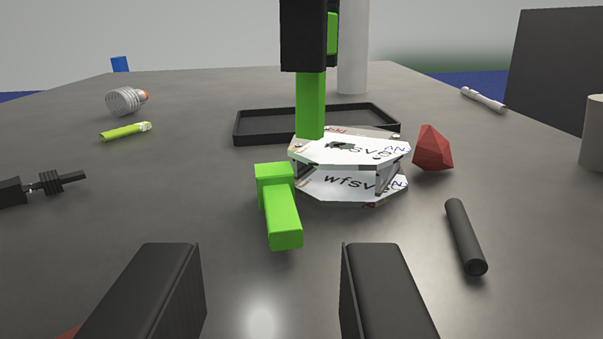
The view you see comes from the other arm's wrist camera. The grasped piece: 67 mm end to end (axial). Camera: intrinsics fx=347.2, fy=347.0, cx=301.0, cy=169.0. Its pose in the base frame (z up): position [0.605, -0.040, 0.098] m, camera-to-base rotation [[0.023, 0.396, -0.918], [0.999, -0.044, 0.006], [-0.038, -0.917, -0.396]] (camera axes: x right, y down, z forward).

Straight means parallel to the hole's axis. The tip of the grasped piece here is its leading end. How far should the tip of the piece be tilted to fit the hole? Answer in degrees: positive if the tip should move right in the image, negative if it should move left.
+2°
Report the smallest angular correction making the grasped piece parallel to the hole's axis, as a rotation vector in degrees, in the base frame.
[3, 3, 0]
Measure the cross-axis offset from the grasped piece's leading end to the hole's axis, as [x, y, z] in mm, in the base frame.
[-7.2, 19.1, 0.0]
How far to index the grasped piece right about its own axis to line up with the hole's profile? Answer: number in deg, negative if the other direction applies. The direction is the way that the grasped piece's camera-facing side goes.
0
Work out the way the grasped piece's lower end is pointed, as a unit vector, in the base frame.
[0.05, -0.04, -1.00]
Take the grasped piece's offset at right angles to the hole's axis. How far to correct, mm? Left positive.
-18 mm
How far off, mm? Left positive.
18 mm
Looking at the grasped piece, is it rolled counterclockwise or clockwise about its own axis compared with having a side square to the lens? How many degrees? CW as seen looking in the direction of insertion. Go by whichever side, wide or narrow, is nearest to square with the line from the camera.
Clockwise, 27 degrees
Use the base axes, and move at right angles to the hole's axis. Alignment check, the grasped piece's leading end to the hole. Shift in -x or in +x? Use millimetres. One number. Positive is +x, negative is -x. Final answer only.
-7
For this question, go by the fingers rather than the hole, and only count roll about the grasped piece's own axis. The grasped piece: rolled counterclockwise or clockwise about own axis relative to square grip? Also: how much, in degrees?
Clockwise, 14 degrees
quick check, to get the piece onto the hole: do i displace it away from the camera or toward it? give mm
away from the camera, 9 mm
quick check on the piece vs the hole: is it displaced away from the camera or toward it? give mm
toward the camera, 9 mm
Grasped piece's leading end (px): (309, 137)
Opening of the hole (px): (340, 145)
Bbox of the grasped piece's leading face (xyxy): [294, 133, 325, 141]
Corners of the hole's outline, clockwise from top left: (323, 146), (332, 140), (357, 144), (349, 150)
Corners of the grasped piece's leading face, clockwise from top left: (294, 137), (302, 133), (325, 137), (317, 141)
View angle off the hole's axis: 71 degrees
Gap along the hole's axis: 8 mm
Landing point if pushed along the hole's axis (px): (310, 150)
